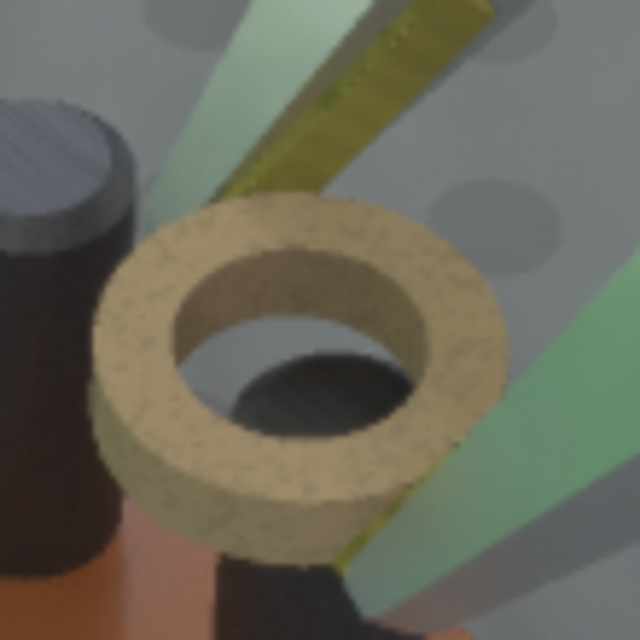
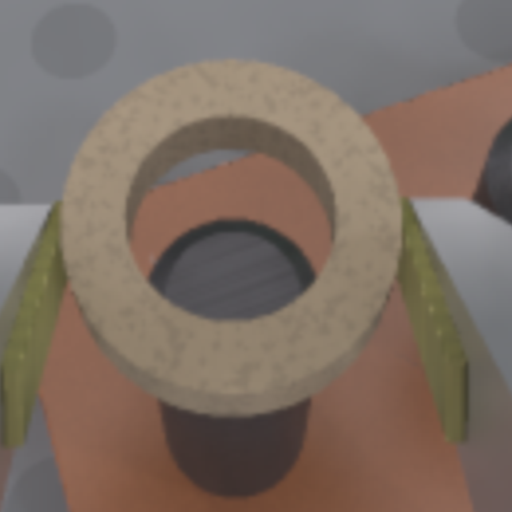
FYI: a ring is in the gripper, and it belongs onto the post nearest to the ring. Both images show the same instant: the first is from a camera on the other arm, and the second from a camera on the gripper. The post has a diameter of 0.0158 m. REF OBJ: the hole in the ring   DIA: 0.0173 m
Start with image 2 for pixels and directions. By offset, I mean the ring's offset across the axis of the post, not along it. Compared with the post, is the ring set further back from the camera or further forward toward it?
Further back
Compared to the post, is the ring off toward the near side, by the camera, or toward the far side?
Toward the far side, 3.9 mm.
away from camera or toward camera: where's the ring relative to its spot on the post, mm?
away from camera, 3.9 mm
